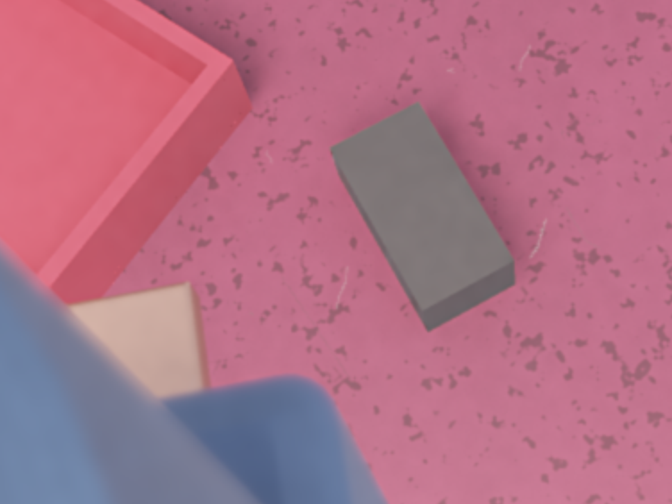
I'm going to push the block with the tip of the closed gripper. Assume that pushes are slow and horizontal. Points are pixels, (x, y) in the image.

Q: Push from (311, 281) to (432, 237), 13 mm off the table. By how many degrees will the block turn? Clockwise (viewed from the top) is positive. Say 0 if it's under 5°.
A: -23
